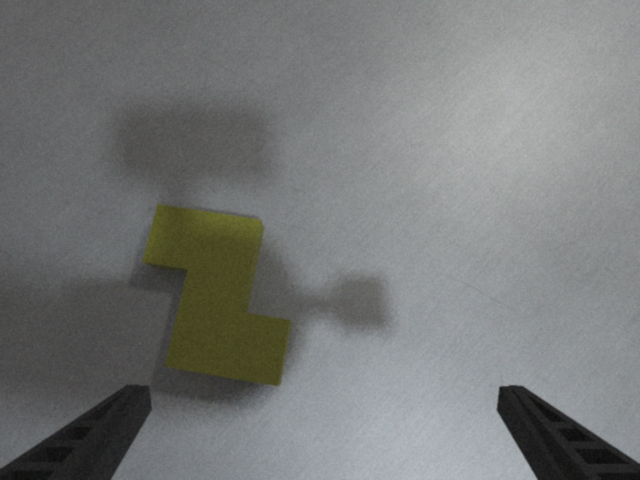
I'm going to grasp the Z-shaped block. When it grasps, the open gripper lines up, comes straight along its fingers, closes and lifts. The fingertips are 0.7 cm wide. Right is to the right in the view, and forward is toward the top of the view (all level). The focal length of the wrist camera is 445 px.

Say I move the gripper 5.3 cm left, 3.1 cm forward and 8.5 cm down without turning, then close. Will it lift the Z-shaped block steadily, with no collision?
No
